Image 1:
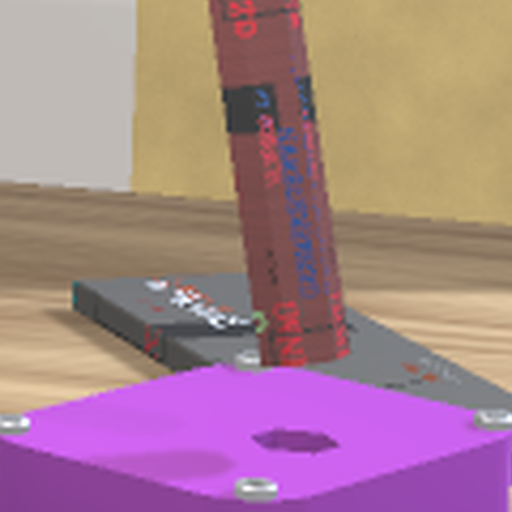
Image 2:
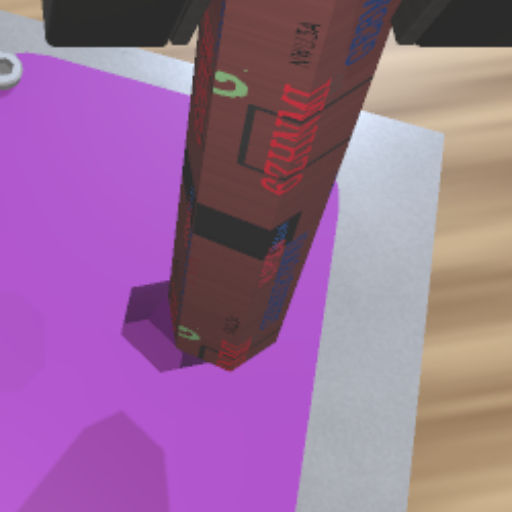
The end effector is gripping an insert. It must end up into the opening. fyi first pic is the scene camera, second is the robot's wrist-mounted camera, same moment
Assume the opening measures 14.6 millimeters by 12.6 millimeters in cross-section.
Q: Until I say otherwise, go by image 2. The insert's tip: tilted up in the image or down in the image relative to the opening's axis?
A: Down
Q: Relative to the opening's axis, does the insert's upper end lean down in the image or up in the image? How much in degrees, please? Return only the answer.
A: 3 degrees up
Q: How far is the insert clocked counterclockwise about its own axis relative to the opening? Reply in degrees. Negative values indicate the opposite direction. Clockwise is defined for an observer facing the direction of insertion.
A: 19
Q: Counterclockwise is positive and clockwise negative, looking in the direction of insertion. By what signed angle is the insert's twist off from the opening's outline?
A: +19°
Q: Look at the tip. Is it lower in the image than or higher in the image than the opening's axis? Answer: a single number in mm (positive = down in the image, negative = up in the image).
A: 3.6
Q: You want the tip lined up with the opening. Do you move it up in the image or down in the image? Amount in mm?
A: 3.6 mm up
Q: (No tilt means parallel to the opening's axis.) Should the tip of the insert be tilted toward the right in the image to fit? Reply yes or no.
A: no
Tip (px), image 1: [306, 360]
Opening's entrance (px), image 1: [295, 441]
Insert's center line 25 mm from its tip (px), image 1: [282, 197]
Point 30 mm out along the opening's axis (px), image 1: [302, 250]
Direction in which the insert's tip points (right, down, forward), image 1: [0.14, 0.99, -0.06]
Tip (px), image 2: [220, 318]
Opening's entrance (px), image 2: [170, 324]
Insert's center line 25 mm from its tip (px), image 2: [239, 239]
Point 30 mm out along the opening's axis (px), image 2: [236, 246]
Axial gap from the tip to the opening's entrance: 13.8 mm
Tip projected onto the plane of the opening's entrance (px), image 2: [191, 349]
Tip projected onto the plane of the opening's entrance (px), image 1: [302, 448]
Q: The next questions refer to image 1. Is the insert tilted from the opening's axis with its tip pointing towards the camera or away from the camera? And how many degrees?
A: 6 degrees towards
